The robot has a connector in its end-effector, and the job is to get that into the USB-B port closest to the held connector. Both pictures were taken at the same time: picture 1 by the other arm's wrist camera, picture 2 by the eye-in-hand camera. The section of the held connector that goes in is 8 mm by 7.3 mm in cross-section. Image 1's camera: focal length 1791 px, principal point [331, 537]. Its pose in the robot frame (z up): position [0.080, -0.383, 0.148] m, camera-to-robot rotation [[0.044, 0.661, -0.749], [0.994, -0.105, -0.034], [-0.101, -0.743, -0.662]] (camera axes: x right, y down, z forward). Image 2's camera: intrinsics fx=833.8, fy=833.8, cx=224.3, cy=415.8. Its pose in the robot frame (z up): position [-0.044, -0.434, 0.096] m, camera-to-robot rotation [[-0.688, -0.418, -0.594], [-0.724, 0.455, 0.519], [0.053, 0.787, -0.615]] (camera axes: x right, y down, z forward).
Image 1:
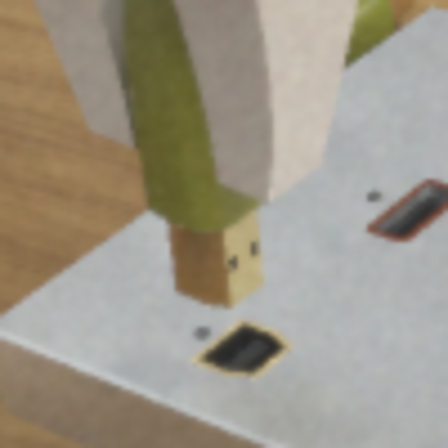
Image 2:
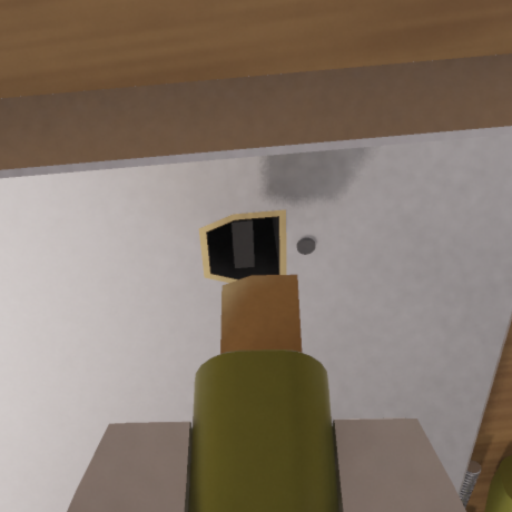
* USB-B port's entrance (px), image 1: [245, 350]
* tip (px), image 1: [223, 286]
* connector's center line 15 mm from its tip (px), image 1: [211, 173]
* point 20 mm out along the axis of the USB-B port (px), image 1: [221, 202]
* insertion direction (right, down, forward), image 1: [0.10, 0.74, 0.66]
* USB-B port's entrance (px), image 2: [243, 250]
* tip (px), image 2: [259, 303]
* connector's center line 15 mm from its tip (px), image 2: [261, 423]
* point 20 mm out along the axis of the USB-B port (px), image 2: [258, 394]
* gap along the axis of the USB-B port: 9 mm
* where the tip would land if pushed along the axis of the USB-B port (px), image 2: [253, 243]
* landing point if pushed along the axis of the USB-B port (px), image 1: [234, 352]
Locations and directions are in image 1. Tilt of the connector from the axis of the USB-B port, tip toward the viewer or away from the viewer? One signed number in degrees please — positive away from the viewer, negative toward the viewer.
2.7
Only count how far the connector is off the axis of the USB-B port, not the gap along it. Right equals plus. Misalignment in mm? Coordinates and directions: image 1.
-1 mm
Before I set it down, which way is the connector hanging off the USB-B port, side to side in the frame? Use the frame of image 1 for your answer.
Left
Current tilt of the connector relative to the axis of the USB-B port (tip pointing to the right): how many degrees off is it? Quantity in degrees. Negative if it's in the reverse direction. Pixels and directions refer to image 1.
-2.7
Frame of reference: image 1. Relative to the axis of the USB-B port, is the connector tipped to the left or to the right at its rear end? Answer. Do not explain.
right
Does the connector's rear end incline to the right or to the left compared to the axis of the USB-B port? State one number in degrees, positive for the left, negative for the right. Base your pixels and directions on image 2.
3.9
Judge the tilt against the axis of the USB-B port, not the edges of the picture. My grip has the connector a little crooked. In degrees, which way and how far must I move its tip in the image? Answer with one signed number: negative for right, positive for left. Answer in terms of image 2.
3.9°
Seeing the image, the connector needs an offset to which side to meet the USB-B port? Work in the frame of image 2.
The left
